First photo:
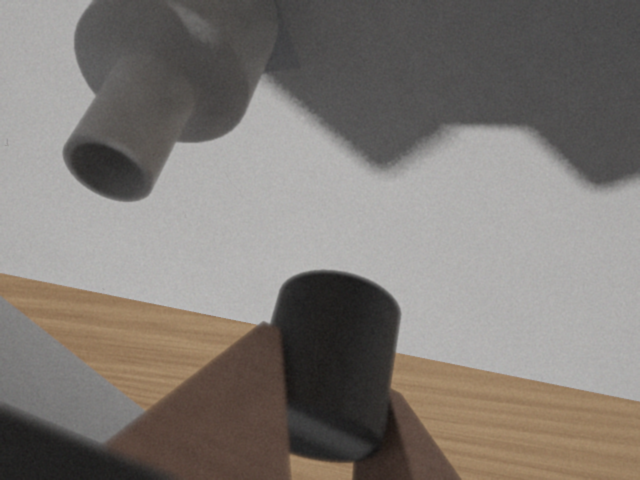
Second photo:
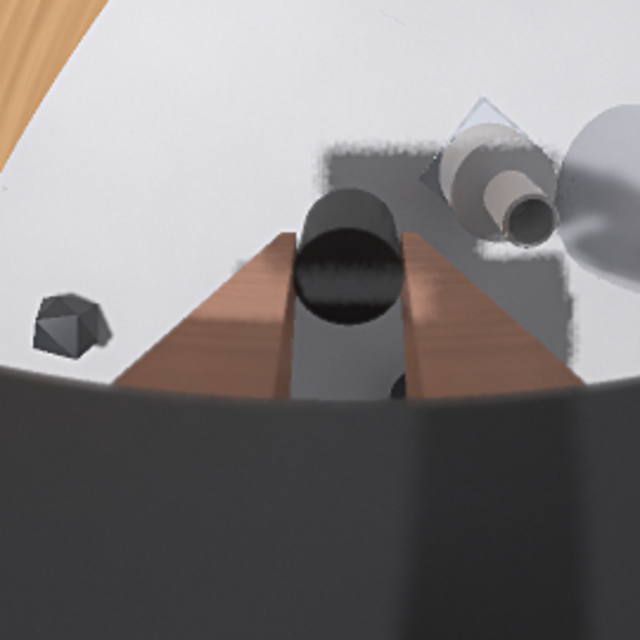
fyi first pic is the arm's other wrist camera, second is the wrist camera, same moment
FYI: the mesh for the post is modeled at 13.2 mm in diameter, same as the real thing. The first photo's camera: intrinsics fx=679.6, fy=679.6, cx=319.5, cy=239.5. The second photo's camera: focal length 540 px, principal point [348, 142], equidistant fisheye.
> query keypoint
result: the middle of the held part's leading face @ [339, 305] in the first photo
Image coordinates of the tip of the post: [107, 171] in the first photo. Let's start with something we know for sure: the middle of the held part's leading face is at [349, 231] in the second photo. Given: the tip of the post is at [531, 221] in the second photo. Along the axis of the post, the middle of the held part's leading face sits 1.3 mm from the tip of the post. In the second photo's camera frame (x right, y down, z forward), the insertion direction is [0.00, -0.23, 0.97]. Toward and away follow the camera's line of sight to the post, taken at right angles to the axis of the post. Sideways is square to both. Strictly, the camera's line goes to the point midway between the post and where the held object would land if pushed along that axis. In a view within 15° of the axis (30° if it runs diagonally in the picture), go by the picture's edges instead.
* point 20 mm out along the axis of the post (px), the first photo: [42, 286]
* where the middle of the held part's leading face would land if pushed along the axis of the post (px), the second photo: [349, 229]
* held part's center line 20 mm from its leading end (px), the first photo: [313, 425]
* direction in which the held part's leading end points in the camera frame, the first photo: [0.20, -0.78, 0.60]
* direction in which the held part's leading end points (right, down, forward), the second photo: [0.02, -0.23, 0.97]

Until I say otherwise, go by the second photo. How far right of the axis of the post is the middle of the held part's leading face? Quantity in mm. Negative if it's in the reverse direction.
-37

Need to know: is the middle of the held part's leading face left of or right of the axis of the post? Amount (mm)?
left, 37 mm
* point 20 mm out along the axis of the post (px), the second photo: [563, 260]

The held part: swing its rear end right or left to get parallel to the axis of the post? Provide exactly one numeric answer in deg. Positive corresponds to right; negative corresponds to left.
1
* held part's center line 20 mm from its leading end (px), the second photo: [347, 275]
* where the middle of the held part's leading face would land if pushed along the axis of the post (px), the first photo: [341, 298]
